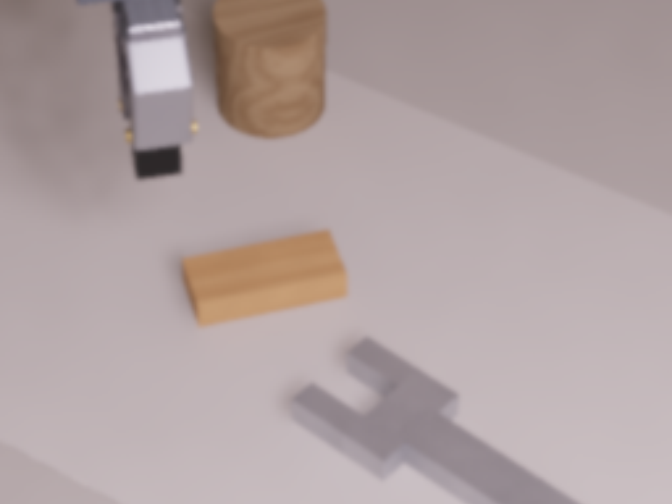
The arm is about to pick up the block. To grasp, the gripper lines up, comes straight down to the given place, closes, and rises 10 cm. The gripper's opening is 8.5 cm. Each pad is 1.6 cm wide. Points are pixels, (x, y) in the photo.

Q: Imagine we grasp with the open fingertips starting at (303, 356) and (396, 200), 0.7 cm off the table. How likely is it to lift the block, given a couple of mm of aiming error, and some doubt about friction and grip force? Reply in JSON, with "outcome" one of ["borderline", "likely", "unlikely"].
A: {"outcome": "unlikely"}
